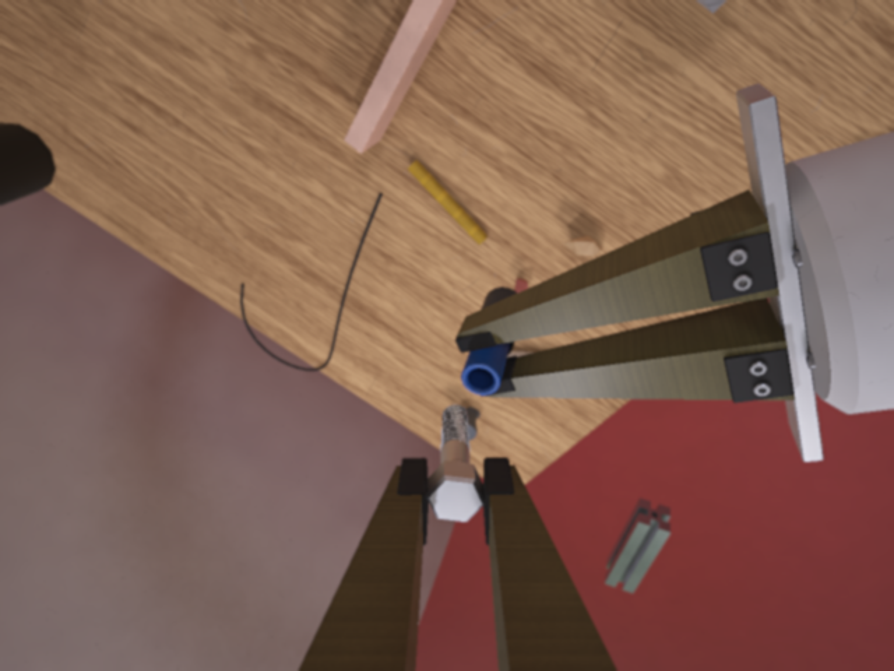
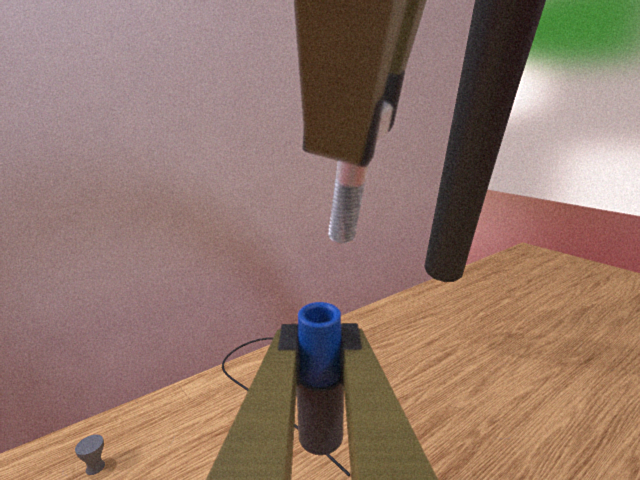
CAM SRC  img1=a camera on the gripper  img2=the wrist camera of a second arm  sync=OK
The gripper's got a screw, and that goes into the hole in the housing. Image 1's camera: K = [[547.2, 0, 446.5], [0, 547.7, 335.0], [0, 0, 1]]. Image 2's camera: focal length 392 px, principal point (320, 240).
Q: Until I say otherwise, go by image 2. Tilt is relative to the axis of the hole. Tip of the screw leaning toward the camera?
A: No

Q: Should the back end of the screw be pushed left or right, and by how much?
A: Left, 6°

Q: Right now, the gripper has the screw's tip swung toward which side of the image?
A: Left

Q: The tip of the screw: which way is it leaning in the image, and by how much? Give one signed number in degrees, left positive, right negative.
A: 6°

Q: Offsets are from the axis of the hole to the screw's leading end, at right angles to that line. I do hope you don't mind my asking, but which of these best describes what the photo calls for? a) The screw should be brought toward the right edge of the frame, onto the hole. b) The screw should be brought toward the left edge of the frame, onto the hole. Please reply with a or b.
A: b

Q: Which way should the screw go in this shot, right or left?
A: It should go left.

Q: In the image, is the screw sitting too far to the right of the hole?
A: Yes
